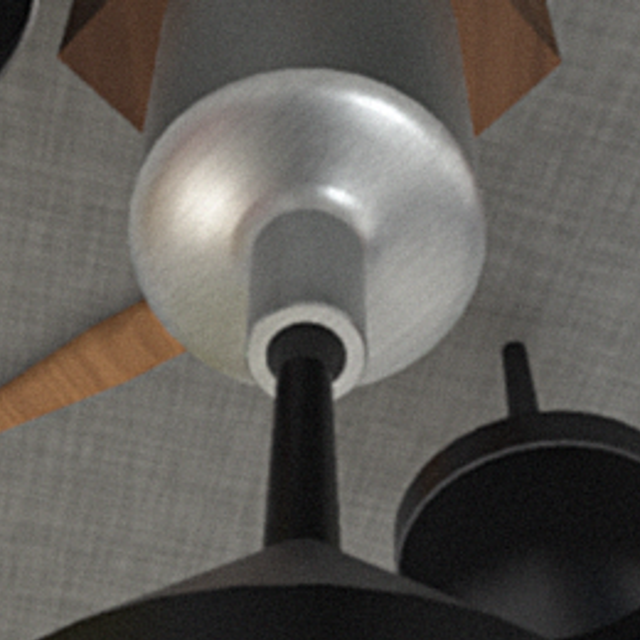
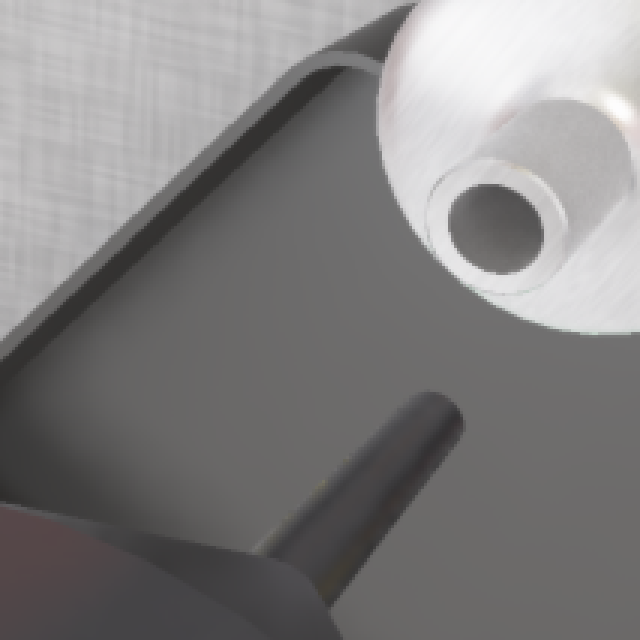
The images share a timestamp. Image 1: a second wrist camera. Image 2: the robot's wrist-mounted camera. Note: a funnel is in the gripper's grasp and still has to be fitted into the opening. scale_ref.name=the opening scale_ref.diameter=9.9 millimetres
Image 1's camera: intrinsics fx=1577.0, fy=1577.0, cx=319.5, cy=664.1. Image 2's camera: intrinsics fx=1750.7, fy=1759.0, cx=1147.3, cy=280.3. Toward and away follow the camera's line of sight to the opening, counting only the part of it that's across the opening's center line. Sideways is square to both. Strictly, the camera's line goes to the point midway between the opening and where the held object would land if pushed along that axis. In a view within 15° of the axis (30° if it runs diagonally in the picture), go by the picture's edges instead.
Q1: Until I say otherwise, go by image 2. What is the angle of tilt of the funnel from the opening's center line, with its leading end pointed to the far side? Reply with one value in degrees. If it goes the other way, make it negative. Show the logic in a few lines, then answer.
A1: Leading end at x=431, y=420
30 mm back along its center line: x=277, y=594
If it were straight, that would be at x=277, y=594
The difference has a component of 0.0 px to the far side
At about 10.66 px/mm, that's 0.0 / 10.66 = 0.0 mm
Its rear end leans asin(0.0 / 30) = 0° that way
Final answer: 0
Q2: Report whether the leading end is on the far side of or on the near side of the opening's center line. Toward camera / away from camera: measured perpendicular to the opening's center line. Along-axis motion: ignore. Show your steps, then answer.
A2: Image 2: leading end at x=431, y=420, opening at x=495, y=229
Image 1: leading end at x=304, y=380, opening at x=306, y=356
Let g be the gap along the axis, d the offset away from image 2's camera, and s the offset to the right in image 2
s ≈ 8.2 mm
In image 2 it looks 16.7 mm out along the axis: 0.49 g + 0.87 d - 0.04 s = 16.7
In image 1 it looks 2.4 mm out along the axis: 0.55 g - 0.58 d - 0.61 s = 2.4
Solving: g = 21.4 mm, d = 7.5 mm
Final answer: Far side
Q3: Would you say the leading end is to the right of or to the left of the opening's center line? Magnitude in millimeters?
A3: 8.2 mm right
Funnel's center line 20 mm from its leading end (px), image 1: x=302, y=497
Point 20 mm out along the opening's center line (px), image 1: x=305, y=456
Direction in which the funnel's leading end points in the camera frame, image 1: [0.00, -0.70, 0.72]
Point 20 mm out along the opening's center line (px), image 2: x=416, y=305
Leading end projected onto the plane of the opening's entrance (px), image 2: x=513, y=328
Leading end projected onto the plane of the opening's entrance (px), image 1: x=305, y=275
